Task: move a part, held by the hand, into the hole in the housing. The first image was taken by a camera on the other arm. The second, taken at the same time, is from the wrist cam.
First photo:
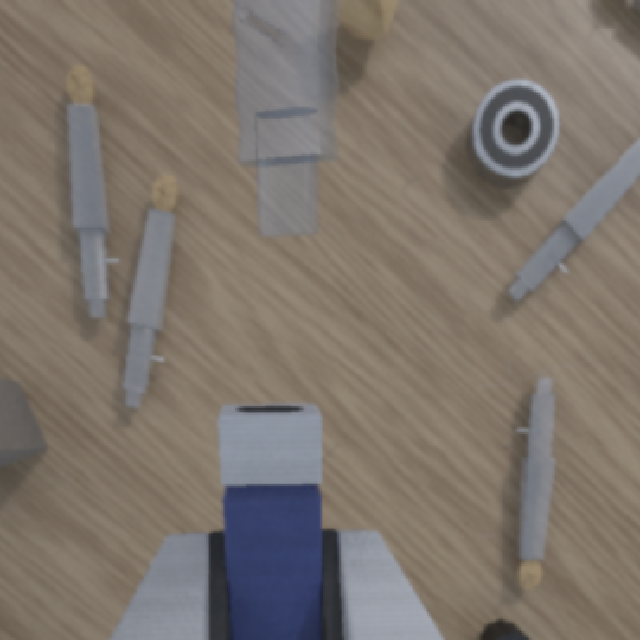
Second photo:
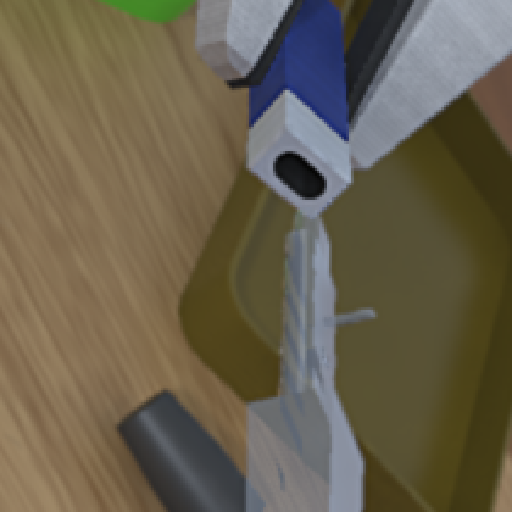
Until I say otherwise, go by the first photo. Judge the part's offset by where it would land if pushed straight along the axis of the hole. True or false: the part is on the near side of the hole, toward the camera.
True

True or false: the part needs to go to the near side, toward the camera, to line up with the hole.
False

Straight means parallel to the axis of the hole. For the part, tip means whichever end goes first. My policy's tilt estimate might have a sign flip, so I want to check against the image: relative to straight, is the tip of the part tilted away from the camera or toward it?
The tip is tilted toward the camera.

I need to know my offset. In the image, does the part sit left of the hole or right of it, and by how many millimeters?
Right of it, 1.8 mm

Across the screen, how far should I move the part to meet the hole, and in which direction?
1.8 mm to the left
